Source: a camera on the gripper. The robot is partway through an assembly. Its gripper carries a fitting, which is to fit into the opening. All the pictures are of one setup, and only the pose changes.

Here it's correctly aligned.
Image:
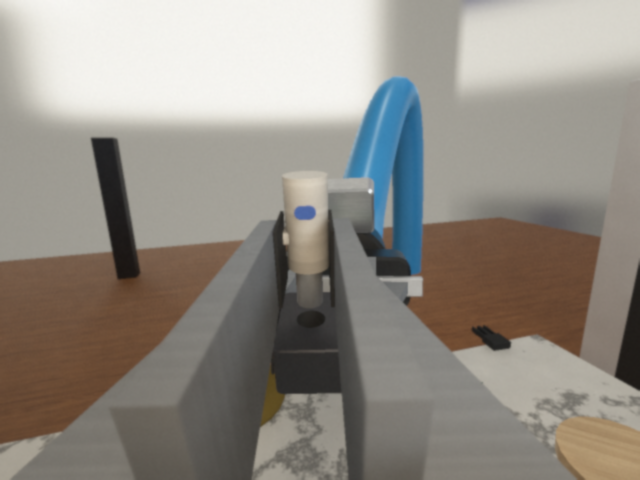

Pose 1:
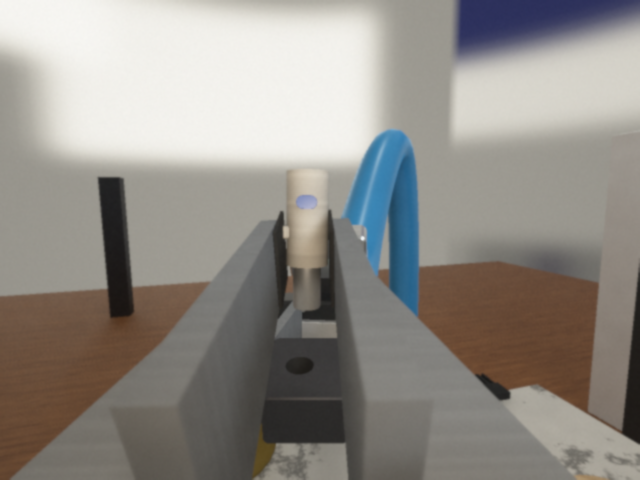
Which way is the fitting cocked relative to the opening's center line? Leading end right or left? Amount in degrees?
left, 1.7°

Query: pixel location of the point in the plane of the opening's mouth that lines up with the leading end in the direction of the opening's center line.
(307, 372)
